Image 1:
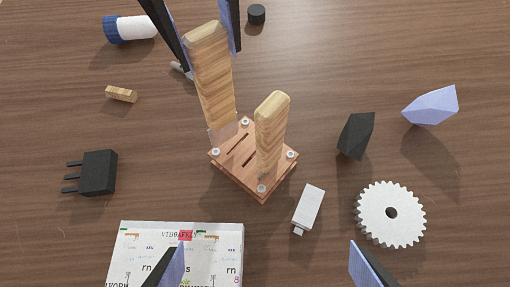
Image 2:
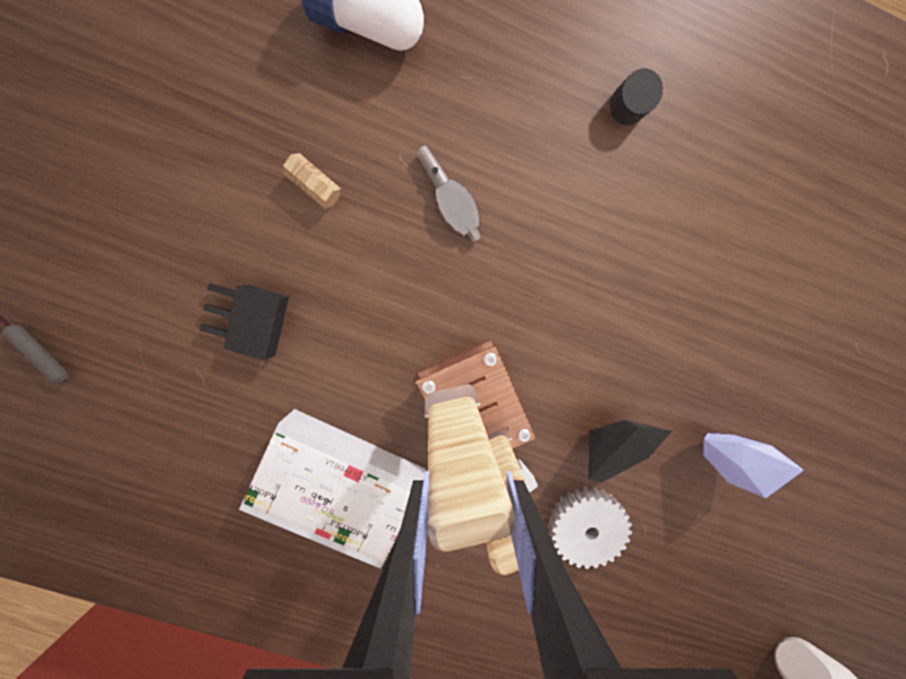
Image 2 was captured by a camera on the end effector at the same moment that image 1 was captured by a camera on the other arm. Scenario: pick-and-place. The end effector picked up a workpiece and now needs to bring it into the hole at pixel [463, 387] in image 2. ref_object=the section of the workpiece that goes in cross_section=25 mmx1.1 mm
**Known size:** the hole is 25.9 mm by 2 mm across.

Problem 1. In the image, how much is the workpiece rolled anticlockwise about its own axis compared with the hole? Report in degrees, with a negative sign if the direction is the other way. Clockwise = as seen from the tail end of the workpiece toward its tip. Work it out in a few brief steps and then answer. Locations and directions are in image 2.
Across its tip, its midline runs from (430, 393) to (468, 384)
Matched to the hole, that would run from (431, 396) to (466, 380)
So it's rolled about 12° clockwise
Answer: -12

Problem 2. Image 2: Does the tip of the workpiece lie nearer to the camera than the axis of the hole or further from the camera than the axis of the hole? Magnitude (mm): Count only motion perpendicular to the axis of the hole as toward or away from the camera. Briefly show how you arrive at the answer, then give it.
Image 2: tip at (449, 388), hole at (463, 387)
Image 1: tip at (226, 140), hole at (237, 143)
Let g be the gap along the axis, d the offset away from image 2's camera, and s the offset to the right in image 2
s ≈ -8.0 mm
In image 2 it looks -0.8 mm out along the axis: 0.31 g + 0.95 d + 0.06 s = -0.8
In image 1 it looks 3.9 mm out along the axis: 0.45 g - 0.83 d + 0.33 s = 3.9
Solving: g = 8.7 mm, d = -3.2 mm
Answer: Nearer, 3.2 mm

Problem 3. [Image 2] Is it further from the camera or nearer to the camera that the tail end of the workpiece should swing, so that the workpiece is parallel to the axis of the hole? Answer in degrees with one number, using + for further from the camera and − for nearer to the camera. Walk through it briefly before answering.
If it were straight, the workpiece would be seen about 18° from end-on
It's seen about 18° from end-on
Its tail end leans 18 - 18 = 0°
Answer: 0

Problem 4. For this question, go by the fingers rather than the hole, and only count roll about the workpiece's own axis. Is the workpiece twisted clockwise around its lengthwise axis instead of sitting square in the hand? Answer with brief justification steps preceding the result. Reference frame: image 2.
Across its tip, its midline runs from (430, 393) to (468, 384)
Square in the fingers, that would run from (429, 389) to (468, 388)
So it's rolled about 12° anticlockwise
Answer: No

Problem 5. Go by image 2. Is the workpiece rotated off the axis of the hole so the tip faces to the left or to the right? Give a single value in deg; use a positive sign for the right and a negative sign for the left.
-2

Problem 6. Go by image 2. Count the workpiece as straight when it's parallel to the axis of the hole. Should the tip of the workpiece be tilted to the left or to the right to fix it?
The tip should be tilted to the right.

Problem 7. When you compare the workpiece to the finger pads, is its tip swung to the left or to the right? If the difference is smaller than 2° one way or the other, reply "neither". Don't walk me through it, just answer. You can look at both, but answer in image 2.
Left
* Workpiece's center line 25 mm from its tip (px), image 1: (223, 125)
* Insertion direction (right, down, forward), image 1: [0.02, 0.44, 0.90]
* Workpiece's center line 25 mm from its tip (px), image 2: (451, 405)
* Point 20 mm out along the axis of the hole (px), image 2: (466, 399)
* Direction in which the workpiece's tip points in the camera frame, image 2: [-0.06, -0.18, 0.98]
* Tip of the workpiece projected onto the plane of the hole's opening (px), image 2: (448, 383)
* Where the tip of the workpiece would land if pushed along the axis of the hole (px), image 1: (227, 145)
